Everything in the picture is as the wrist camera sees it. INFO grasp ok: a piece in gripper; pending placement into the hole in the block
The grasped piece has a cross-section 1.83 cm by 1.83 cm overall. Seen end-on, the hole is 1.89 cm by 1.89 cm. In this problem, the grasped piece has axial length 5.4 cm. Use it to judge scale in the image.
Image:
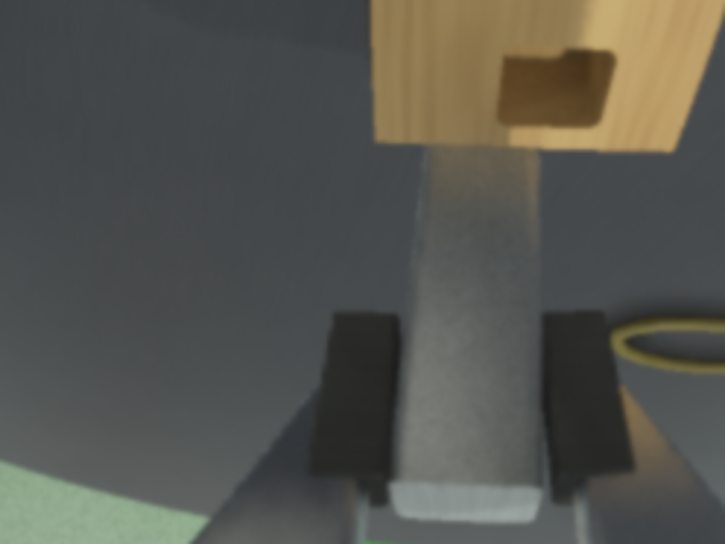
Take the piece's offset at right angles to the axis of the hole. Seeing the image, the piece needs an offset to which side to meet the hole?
The right
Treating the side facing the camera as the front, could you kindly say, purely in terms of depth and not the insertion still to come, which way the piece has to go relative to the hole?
Toward the front
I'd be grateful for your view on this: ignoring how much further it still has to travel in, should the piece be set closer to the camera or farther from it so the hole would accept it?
closer
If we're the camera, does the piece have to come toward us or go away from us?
toward us
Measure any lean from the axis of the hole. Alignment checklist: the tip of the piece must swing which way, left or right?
left
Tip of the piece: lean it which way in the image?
Left
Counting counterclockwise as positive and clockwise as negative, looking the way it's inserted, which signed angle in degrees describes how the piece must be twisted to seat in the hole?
-4°
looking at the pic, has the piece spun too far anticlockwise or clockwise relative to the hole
anticlockwise
